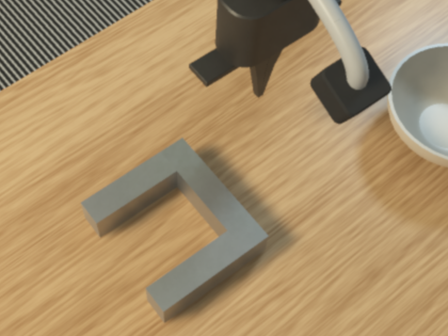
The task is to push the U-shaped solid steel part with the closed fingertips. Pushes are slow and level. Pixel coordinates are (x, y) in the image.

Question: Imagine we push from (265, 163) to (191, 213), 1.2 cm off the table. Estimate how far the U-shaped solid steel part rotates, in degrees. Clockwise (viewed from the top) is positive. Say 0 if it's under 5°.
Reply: 0
